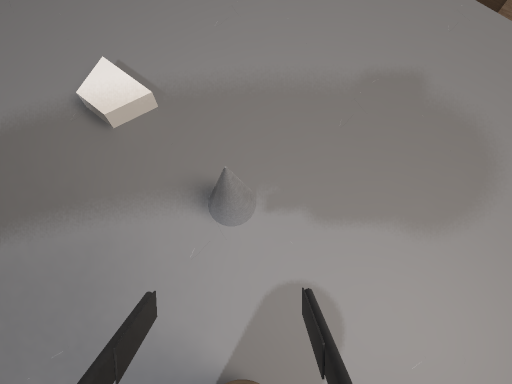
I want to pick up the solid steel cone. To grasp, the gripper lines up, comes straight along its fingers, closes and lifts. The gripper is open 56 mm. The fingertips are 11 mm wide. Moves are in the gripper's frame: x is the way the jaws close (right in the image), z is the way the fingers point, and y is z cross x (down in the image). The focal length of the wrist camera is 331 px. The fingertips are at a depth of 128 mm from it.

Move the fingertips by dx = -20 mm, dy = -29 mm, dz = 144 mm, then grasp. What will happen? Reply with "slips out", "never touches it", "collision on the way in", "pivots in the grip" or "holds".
holds
